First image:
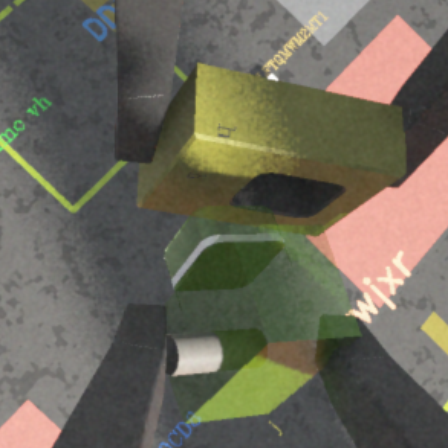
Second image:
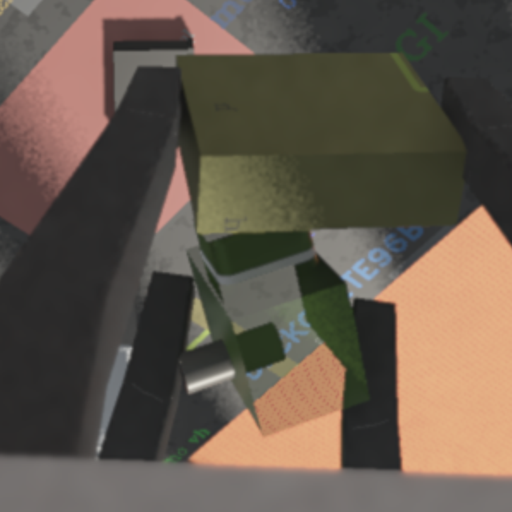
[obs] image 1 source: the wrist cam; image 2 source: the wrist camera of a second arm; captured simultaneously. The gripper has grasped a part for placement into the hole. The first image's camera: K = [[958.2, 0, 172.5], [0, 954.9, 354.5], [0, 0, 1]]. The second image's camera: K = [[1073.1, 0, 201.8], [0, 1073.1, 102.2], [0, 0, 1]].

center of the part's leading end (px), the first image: (216, 230)
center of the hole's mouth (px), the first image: (286, 196)
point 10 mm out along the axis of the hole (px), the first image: (285, 238)
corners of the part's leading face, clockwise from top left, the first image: (197, 205), (273, 206), (233, 253), (161, 254)
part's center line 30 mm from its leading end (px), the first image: (258, 352)
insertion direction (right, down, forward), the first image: [0.04, -0.97, 0.23]
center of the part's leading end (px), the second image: (247, 212)
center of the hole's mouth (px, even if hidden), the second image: (331, 173)
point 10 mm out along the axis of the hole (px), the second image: (326, 216)
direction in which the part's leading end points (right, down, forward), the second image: [-0.23, -0.94, -0.25]
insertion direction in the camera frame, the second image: [0.05, -0.89, -0.46]
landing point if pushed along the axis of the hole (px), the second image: (250, 169)
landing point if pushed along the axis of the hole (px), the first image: (217, 188)

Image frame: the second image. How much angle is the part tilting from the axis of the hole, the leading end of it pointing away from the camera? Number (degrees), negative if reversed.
+10.2

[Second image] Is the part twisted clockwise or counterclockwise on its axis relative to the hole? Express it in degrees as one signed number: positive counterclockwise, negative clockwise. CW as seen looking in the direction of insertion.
-7.4

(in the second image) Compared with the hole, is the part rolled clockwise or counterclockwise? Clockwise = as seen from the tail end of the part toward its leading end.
clockwise

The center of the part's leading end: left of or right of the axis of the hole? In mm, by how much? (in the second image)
left, 15.6 mm

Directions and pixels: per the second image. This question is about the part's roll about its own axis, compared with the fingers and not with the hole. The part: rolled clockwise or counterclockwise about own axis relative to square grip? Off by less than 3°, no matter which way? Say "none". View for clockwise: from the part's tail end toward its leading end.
clockwise

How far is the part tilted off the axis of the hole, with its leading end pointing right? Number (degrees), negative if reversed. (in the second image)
-17.8

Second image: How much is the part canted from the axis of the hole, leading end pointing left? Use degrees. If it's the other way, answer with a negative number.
+17.8

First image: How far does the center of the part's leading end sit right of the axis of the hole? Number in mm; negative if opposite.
-15.2

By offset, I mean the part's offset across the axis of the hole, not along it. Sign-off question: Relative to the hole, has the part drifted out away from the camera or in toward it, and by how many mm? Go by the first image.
In toward the camera, 4.0 mm

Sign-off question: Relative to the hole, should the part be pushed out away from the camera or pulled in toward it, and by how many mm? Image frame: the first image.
Out away from the camera, 4.0 mm
